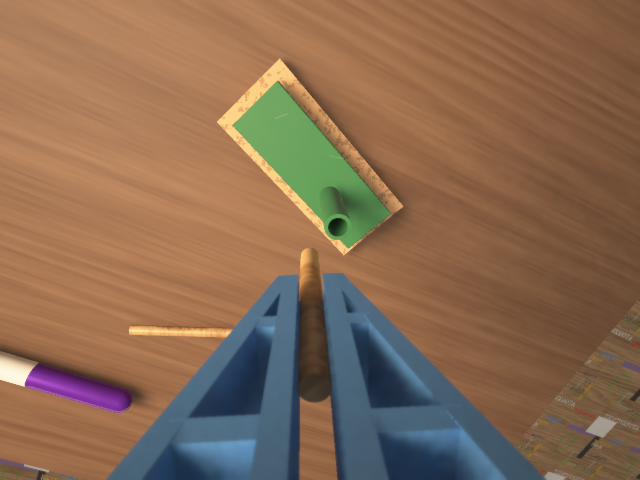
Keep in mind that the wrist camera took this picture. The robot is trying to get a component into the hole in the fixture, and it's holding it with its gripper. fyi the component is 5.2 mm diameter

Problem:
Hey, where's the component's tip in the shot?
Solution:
(309, 256)

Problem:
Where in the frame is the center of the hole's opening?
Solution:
(337, 227)

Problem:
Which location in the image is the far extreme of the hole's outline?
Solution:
(339, 236)

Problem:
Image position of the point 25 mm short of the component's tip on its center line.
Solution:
(311, 295)

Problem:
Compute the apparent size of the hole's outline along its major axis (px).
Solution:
20 px

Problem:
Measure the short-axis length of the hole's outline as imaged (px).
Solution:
19 px

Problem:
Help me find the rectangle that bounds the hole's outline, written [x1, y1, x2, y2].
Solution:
[328, 217, 347, 236]

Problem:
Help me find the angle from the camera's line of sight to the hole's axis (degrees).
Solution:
20°

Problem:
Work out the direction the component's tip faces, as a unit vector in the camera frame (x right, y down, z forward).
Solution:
[-0.04, -0.32, 0.95]

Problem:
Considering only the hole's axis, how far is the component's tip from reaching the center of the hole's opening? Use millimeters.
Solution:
19.5 mm

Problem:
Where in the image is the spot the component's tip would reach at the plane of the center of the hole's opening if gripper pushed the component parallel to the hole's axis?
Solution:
(308, 233)

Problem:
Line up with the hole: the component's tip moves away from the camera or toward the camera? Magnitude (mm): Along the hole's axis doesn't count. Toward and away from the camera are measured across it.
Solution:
Toward, 0.5 mm

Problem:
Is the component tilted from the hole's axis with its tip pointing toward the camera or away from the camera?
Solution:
Away

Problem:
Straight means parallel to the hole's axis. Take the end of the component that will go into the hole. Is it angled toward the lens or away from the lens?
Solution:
Away from the lens
